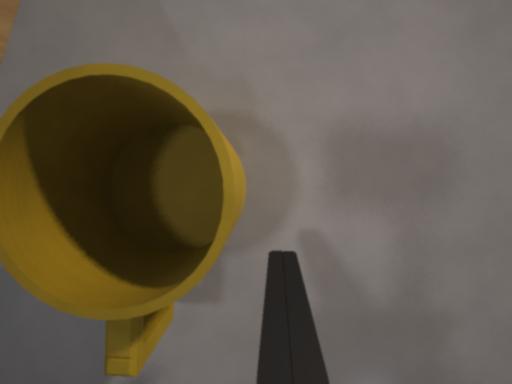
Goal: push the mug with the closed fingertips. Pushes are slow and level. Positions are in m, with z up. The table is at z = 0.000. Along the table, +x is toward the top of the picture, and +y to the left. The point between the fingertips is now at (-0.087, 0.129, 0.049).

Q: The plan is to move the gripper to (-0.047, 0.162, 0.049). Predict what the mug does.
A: It slides, and turns counterclockwise by about 25° (seen from above).
